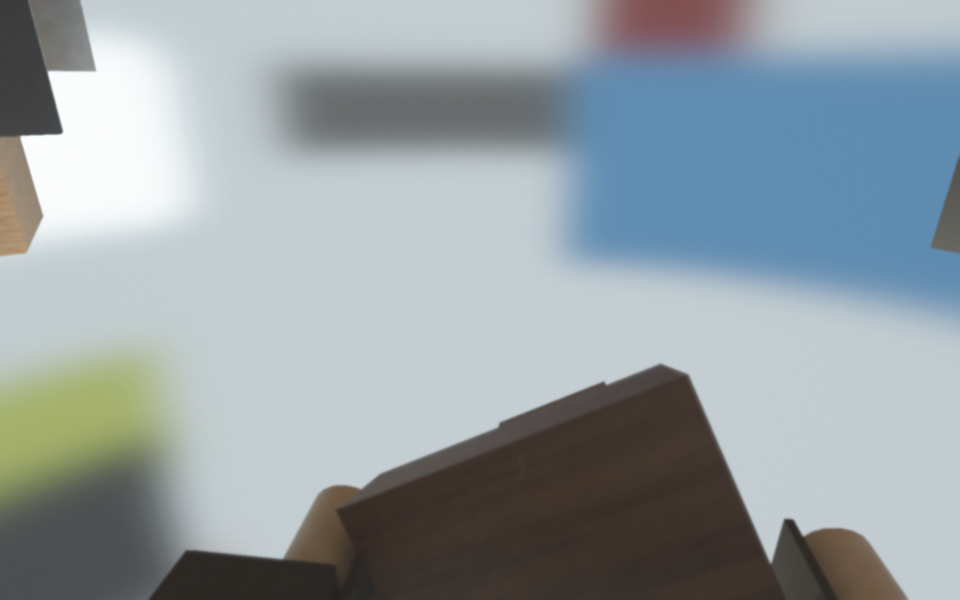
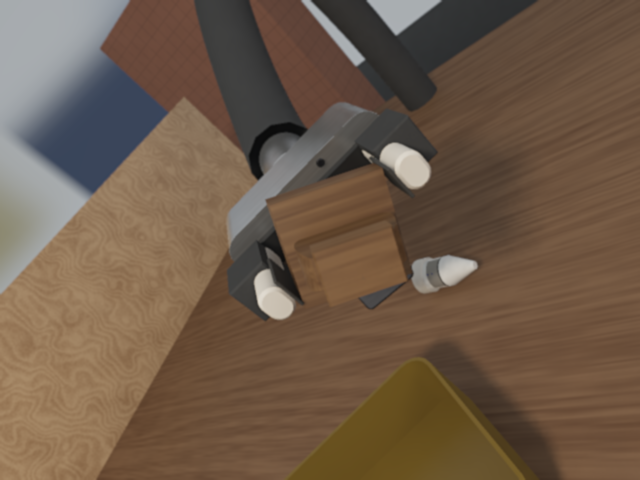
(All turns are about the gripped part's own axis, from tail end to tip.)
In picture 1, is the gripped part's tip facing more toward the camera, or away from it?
Away
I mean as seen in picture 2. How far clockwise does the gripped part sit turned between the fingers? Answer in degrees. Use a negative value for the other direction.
27
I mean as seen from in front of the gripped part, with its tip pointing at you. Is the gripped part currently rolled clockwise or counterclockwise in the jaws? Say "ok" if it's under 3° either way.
Clockwise
